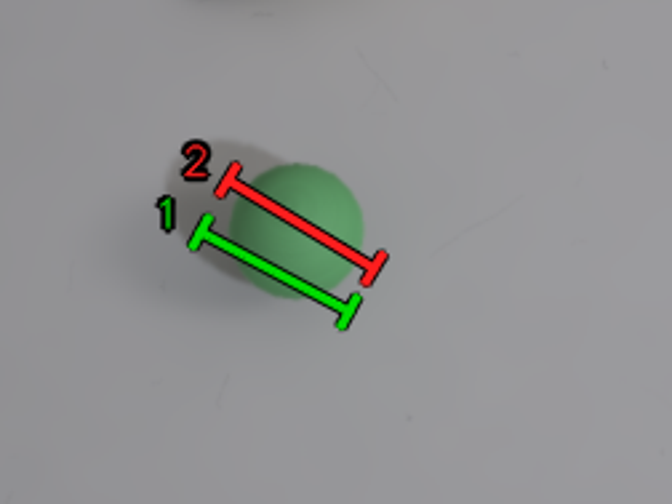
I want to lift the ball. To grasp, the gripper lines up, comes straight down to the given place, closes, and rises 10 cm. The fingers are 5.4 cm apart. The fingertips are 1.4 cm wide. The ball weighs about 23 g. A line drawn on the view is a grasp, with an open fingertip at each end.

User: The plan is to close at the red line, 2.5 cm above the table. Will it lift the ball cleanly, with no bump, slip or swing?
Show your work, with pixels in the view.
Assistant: Open fingertips: (228, 180) and (373, 268)
Way in: clear.
The fingers overlap it by 1.6 cm from their tips.
Width at the pads: 4.0 cm
Once gripped, the pads press on it about 10° from head-on.
Weight: about 23 g
Center of mass: (296, 231), 0.1 cm horizontally from the middle of where it's gripped
The pads can hold that.
Answer: Yes
